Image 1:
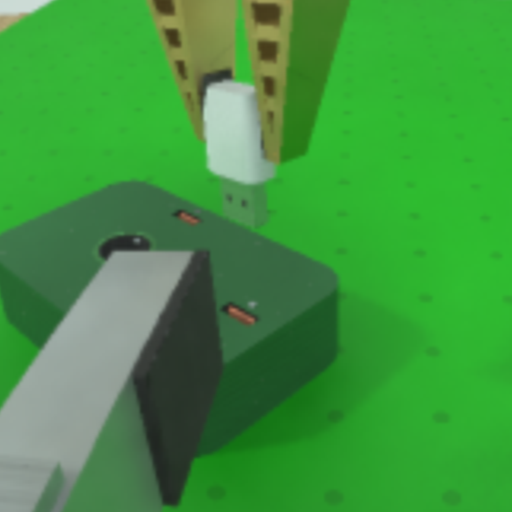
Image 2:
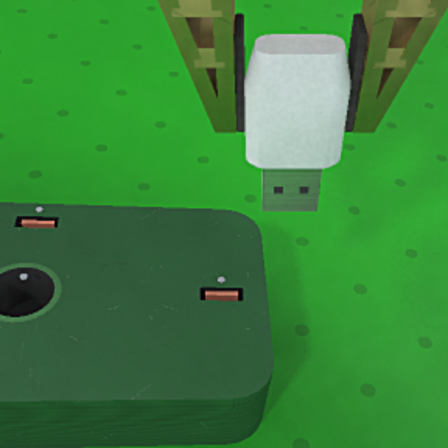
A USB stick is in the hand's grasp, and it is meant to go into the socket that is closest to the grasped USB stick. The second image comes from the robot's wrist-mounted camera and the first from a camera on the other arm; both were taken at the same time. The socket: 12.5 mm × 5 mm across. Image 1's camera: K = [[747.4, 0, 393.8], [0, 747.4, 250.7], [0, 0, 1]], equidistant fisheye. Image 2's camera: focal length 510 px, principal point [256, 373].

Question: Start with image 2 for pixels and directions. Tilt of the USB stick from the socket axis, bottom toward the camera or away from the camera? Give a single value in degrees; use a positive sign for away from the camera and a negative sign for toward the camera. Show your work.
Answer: Bottom at [289, 205]
30 mm back along its center line: [298, 61]
If it were straight, that would be at [315, 63]
The difference has a component of 1.3 px away from the camera
At about 2.99 px/mm, that's 1.3 / 2.99 = 0.4 mm
Its back end leans asin(0.4 / 30) = 1° that way, so its bottom points toward the camera
Answer: -1

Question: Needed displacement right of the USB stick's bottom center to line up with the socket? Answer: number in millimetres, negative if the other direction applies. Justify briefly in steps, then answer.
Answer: Bottom at [289, 205], socket at [221, 293]
Gap along the axis ≈ 38.3 mm
Pushed straight in, it lands at [269, 314]
Its miss has a component of 49.7 px right
Scale that way ≈ 3.5 px/mm
Offset = 49.7 / 3.5 = 14.2 mm
Answer: -14.2

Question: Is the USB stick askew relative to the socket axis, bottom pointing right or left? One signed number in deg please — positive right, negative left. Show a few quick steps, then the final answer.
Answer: Bottom at [289, 205]
30 mm back along its center line: [298, 61]
If it were straight, that would be at [315, 63]
The difference has a component of 16.7 px left
At about 5.83 px/mm, that's 16.7 / 5.83 = 2.9 mm
Its back end leans asin(2.9 / 30) = 6° that way, so its bottom points right
Answer: 6

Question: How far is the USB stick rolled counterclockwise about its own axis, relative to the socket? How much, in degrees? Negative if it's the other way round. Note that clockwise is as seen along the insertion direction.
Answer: -4

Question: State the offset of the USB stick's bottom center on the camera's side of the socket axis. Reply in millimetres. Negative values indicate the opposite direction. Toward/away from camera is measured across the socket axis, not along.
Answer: 5.6

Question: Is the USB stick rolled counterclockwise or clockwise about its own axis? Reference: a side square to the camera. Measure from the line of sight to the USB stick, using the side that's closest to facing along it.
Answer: counterclockwise
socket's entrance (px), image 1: [239, 313]
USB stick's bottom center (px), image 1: [246, 219]
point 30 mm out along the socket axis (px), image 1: [233, 221]
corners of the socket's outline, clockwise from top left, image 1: [218, 309], [230, 301], [260, 318], [248, 326]
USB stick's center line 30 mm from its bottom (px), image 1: [235, 98]
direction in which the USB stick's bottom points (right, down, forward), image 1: [0.00, 0.89, 0.45]
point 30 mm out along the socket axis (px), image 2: [226, 210]
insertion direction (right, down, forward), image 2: [-0.09, 0.53, 0.84]
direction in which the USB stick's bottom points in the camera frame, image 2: [0.00, 0.55, 0.83]
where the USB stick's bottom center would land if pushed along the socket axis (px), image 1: [253, 345]
